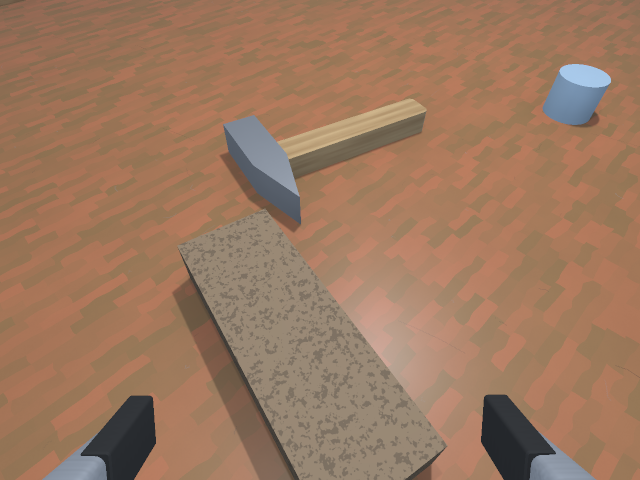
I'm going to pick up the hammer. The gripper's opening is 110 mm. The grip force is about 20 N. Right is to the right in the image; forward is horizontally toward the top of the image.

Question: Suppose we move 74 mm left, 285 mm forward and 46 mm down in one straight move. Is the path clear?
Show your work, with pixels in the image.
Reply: Path of the gripper's tip: (318, 419) to (235, 98)
Height above the table: 88 mm to 42 mm
Nothing is in the way.
Answer: Yes.

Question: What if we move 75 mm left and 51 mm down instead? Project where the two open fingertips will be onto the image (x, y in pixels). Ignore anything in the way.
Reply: (16, 457) and (271, 456)

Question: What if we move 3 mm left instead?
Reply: (145, 419) and (472, 419)

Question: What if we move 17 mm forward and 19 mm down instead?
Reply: (180, 389) and (456, 388)
